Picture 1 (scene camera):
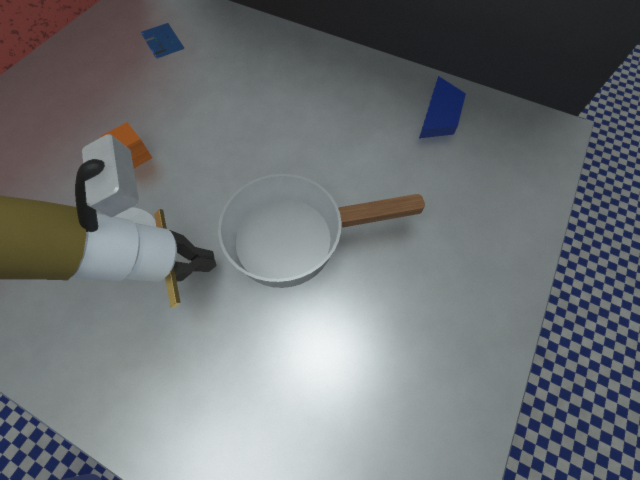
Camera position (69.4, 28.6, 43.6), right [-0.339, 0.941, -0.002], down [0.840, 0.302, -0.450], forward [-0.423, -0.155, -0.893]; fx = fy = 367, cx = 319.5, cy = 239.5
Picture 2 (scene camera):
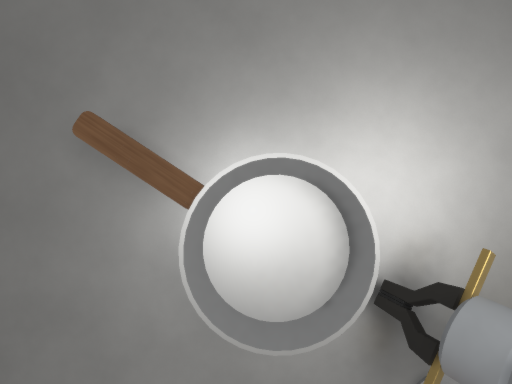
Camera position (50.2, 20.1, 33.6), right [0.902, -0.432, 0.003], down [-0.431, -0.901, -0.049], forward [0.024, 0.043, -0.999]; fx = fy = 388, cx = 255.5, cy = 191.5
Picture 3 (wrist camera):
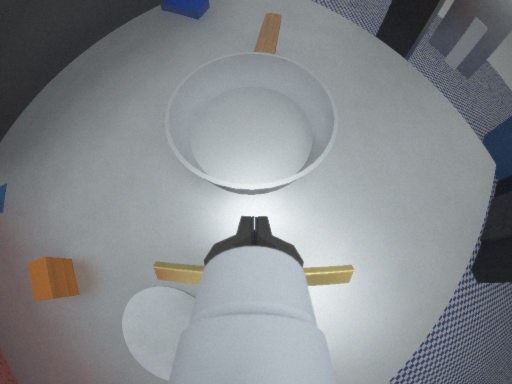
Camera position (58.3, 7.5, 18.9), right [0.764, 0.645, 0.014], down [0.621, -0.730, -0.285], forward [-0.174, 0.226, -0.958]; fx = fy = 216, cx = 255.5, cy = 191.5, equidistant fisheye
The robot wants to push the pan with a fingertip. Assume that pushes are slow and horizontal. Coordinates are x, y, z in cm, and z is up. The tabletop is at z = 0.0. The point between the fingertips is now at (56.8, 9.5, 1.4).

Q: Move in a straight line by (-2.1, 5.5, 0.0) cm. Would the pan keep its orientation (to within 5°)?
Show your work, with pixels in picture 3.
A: The push goes from (254, 224) to (276, 162).
In picture 3, it goes mostly up.
The center of mass is at (252, 117).
The push's line passes right of the center of mass.
Pushing up, right of the center of mass, turns it counterclockwise.
Answer: No
